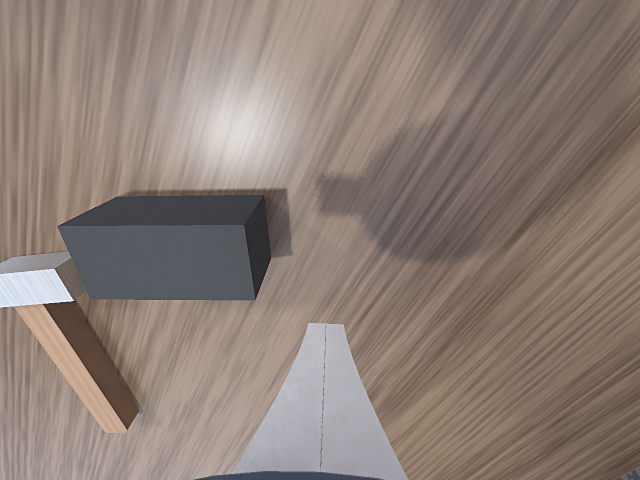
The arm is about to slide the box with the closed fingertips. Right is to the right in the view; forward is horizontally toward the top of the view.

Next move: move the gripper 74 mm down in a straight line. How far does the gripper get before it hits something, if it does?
All the way
